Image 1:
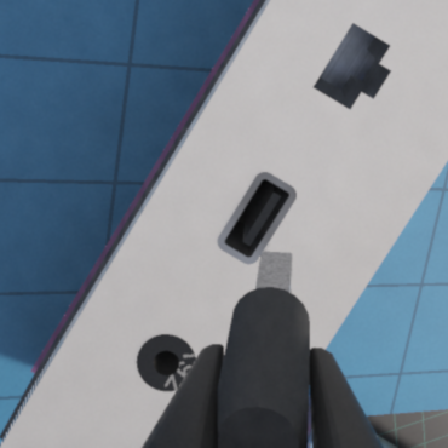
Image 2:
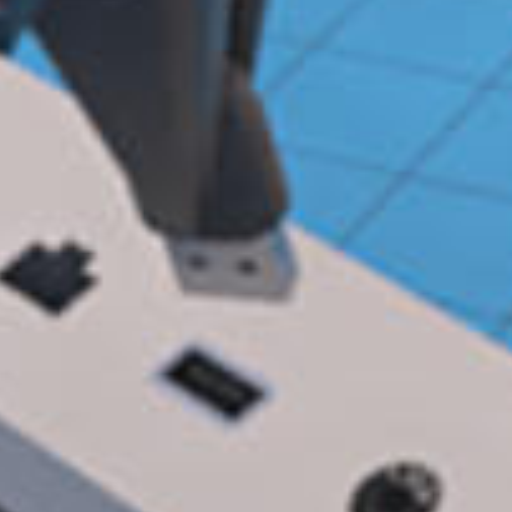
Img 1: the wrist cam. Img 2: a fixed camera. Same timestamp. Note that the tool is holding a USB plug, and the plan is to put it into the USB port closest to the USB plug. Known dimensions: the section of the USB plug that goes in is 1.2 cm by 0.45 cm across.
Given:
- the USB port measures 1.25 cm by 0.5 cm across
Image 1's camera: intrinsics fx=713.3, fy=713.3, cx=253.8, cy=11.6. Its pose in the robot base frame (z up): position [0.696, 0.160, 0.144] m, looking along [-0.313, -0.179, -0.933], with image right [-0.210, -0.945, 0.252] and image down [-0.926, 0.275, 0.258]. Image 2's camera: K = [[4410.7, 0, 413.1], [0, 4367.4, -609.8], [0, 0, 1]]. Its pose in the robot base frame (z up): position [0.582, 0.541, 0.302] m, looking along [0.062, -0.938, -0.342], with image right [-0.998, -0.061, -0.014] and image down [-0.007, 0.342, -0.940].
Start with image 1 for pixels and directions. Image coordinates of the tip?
[276, 289]

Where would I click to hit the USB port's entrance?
[256, 218]

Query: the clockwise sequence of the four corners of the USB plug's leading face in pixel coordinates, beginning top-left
[260, 250], [292, 251], [290, 328], [259, 326]

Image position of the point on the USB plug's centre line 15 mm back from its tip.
[268, 358]

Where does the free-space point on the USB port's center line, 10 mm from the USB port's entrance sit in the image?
[255, 244]

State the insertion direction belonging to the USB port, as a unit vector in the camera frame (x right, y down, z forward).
[0.03, -0.09, 1.00]

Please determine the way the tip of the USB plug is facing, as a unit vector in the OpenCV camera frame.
[0.09, -0.18, 0.98]

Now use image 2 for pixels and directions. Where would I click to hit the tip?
[241, 284]

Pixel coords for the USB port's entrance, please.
[212, 384]

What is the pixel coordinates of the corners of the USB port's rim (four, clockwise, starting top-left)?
[157, 375], [192, 345], [269, 393], [233, 424]

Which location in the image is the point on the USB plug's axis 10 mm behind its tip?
[220, 220]

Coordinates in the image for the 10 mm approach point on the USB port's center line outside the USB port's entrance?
[185, 317]

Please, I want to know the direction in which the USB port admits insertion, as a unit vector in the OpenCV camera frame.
[0.26, 0.81, 0.53]

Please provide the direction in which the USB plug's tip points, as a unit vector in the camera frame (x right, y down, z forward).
[0.19, 0.78, 0.60]

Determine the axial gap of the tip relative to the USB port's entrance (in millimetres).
11.8

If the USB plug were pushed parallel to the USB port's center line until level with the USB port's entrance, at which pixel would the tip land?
[272, 363]

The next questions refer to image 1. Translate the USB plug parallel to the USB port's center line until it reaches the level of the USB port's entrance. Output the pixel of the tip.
[276, 254]

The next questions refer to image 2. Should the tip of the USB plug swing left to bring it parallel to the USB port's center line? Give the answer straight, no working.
No

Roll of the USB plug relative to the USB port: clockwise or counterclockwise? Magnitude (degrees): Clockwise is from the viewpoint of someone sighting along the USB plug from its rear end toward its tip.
30° counterclockwise

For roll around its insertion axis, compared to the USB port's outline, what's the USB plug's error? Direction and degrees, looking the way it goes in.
Counterclockwise 30°

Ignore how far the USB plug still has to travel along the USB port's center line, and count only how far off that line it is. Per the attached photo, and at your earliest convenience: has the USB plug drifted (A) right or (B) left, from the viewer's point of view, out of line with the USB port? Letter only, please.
A

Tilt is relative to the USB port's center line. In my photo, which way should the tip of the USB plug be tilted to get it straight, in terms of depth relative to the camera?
Toward the camera

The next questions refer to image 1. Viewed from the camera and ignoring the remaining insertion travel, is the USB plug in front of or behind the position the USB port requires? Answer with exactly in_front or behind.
behind

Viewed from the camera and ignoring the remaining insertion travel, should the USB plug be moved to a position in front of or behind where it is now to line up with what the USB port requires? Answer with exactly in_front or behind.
in_front
